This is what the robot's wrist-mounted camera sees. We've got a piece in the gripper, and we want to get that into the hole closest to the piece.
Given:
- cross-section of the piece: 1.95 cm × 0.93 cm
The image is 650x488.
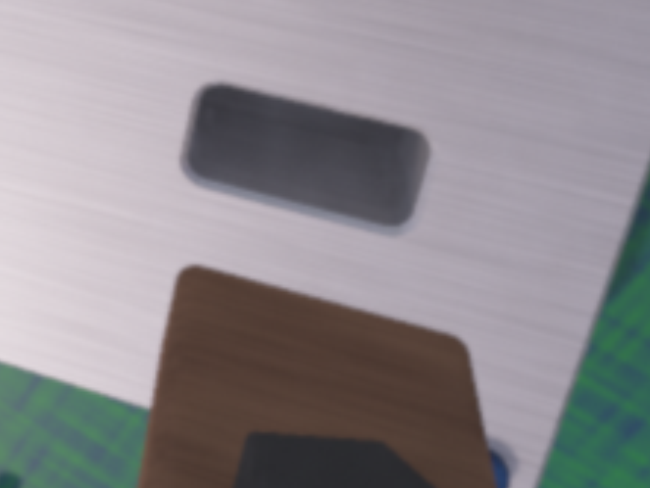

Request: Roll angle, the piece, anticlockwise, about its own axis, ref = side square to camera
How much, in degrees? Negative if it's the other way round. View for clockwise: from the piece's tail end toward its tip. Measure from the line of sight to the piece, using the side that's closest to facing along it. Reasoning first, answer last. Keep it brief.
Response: Across its tip, its midline runs from (168, 309) to (457, 392)
Square to the camera, that would run from (166, 333) to (461, 367)
So it's rolled about 12° clockwise
Answer: -12
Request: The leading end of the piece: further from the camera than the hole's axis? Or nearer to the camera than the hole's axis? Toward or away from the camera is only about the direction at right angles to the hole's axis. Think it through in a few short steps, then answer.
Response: Tip at (307, 349), hole at (304, 157)
Gap along the axis ≈ 32.5 mm
Pushed straight in, it lands at (308, 149)
Its miss has a component of 8.4 px nearer to the camera
Scale that way ≈ 9.6 px/mm
Offset = 8.4 / 9.6 = 0.9 mm
Answer: Nearer
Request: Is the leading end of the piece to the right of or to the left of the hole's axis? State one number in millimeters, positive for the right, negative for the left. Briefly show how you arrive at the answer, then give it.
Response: Tip at (307, 349), hole at (304, 157)
Gap along the axis ≈ 32.5 mm
Pushed straight in, it lands at (308, 149)
Its miss has a component of 4.0 px to the right
Scale that way ≈ 11.41 px/mm
Offset = 4.0 / 11.41 = 0.4 mm
Answer: 0.4
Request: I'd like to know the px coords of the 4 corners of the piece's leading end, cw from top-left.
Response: (180, 256), (475, 337), (439, 446), (157, 360)
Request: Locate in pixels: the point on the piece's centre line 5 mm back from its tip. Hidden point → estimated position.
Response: (308, 393)
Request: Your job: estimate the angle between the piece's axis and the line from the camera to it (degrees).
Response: 35°
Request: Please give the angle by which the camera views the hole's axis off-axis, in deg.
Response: 26°
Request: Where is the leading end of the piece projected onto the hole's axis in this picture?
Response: (302, 359)
